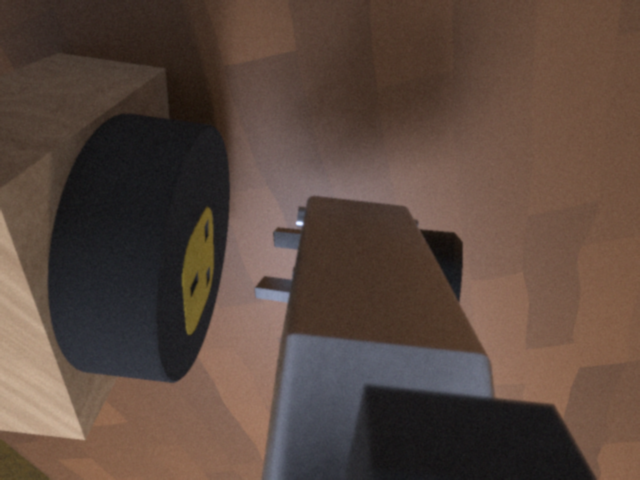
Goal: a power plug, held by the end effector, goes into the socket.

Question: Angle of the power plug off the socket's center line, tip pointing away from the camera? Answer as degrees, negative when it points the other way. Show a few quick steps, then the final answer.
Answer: If it were straight, the power plug would be seen about 86° from end-on
It's seen about 68° from end-on
Its rear end leans 86 - 68 = 18° closer to the camera, so its tip points farther from the camera
Final answer: 18
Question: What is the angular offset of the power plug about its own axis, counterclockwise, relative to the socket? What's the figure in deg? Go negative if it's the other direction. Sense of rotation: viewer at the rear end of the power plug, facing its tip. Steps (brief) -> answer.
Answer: Across its tip, its midline runs from (264, 240) to (270, 308)
Matched to the socket, that would run from (261, 243) to (272, 304)
So it's rolled about 9° clockwise
Final answer: -9
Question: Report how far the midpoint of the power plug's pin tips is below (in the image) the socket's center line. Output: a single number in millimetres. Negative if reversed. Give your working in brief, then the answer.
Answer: Tip at (267, 275), socket at (200, 270)
Gap along the axis ≈ 24.3 mm
Pushed straight in, it lands at (199, 266)
Its miss has a component of 3.6 px up in the image
Scale that way ≈ 2.8 px/mm
Offset = 3.6 / 2.8 = 1.3 mm
Final answer: -1.3
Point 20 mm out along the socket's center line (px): (255, 277)
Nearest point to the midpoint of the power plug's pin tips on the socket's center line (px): (267, 279)
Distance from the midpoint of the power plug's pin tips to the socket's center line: 2.6 mm
